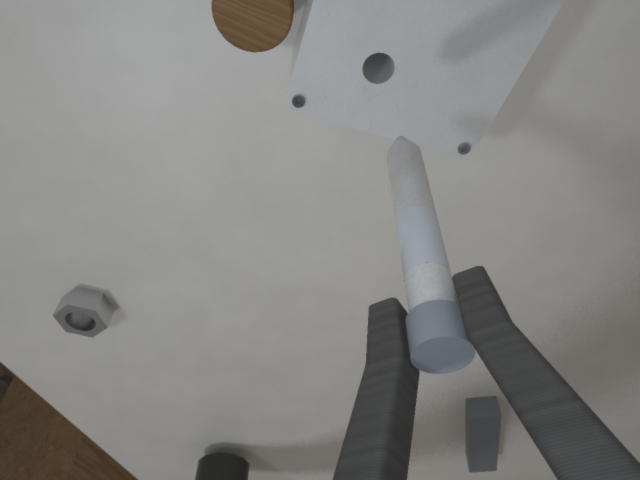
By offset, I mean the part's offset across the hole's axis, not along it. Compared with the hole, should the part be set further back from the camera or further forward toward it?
Further forward

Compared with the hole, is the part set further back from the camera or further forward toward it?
Further back

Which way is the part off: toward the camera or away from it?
Away from the camera, 9.8 mm.

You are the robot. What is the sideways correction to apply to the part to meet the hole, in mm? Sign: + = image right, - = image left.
-3.3 mm
